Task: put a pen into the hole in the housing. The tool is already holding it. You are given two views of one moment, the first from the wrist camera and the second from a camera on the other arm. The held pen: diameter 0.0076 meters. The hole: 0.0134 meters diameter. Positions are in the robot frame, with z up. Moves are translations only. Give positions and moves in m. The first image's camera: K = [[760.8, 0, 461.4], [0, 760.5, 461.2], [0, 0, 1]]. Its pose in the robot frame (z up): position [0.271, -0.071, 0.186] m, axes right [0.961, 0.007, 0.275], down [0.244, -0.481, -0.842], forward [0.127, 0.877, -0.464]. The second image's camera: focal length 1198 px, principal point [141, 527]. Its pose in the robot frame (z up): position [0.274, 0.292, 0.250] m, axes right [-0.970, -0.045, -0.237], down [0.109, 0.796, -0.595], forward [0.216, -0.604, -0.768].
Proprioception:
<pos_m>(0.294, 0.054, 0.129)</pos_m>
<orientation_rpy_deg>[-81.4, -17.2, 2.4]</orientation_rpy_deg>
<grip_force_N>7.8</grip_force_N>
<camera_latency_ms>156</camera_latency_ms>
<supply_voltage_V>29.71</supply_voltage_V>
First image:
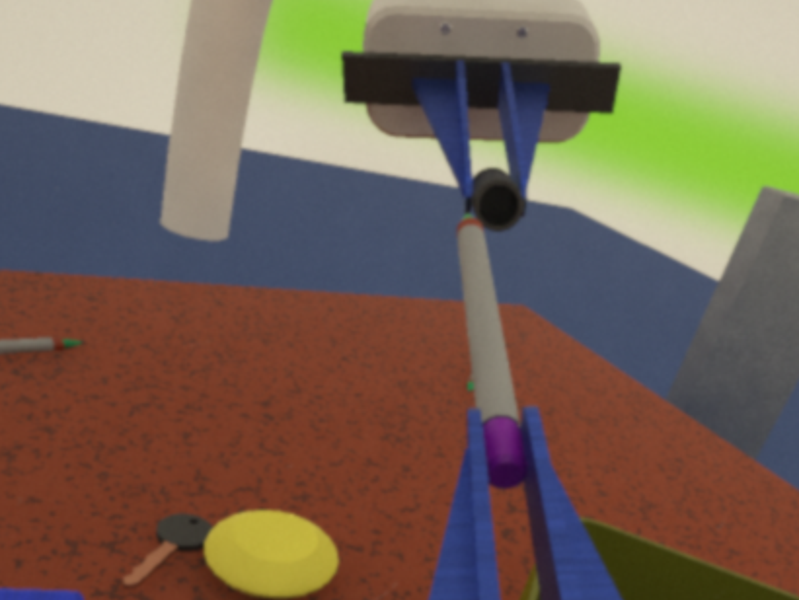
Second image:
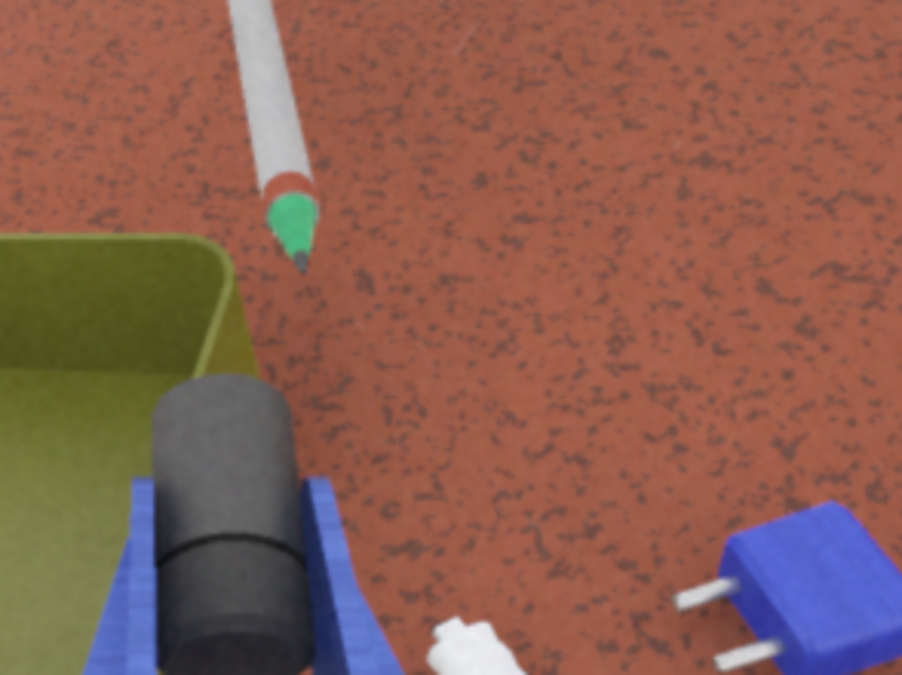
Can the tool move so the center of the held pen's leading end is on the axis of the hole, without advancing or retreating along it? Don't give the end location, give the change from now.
(0.012, 0.000, 0.002)

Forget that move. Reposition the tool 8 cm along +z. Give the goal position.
(0.294, 0.054, 0.209)
